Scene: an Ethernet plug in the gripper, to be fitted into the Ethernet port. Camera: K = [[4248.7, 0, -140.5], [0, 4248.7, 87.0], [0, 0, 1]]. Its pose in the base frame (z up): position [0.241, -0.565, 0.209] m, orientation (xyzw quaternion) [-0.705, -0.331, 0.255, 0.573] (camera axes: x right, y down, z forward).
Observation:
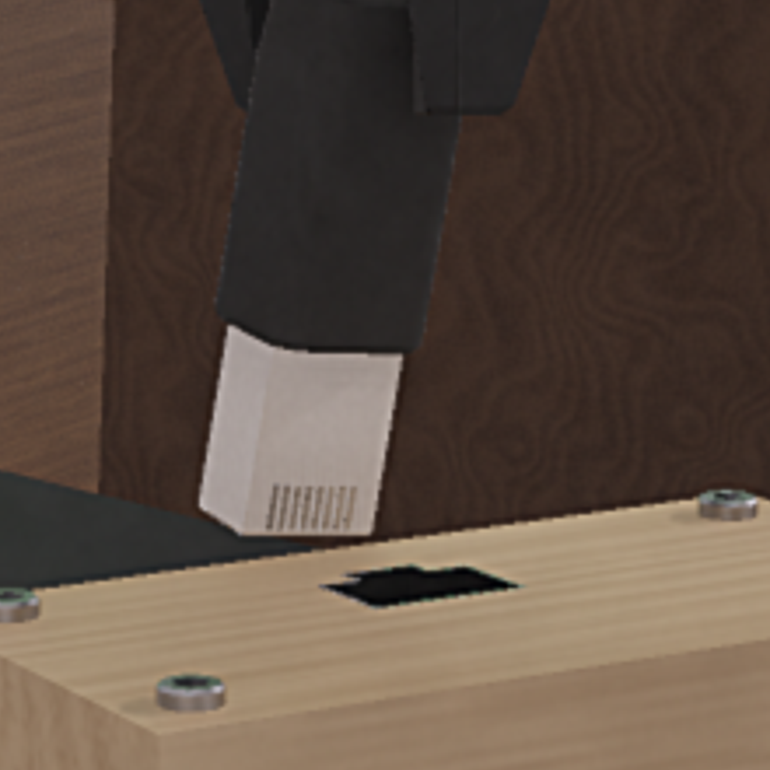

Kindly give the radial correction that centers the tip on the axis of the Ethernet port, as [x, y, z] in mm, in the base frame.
[16.9, -3.3, 1.6]
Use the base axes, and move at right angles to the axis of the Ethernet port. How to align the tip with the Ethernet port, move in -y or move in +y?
-y
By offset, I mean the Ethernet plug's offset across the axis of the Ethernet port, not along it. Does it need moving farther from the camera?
No.
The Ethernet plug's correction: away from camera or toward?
Toward the camera.
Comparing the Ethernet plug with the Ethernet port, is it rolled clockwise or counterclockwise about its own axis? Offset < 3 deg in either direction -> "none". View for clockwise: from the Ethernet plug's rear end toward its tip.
none
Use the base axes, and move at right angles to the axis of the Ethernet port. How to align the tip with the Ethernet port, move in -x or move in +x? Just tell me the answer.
+x
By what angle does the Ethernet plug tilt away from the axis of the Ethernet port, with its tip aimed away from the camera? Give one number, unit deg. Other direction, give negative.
2
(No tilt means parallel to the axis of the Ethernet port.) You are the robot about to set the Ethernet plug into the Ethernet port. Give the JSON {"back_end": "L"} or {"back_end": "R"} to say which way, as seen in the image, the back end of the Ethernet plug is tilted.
{"back_end": "R"}
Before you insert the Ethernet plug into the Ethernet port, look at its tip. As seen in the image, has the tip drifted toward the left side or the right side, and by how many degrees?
The left side, 10 degrees
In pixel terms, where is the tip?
(284, 522)
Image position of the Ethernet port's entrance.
(421, 587)
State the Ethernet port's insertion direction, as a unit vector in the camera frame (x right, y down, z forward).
[0.02, 0.99, 0.13]
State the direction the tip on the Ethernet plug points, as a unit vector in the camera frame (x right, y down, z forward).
[-0.15, 0.97, 0.18]
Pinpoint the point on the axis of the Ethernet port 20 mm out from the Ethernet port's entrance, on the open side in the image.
(420, 317)
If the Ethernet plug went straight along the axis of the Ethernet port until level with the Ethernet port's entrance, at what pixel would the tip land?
(284, 541)
